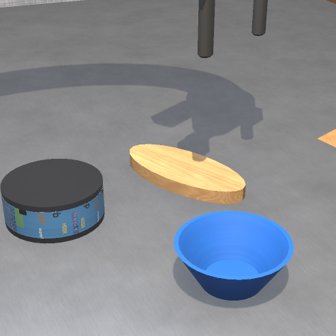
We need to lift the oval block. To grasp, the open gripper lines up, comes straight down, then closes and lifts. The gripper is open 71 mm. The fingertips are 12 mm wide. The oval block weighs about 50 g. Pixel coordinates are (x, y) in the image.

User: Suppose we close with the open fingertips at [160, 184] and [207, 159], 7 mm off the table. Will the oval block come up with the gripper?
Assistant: Yes.
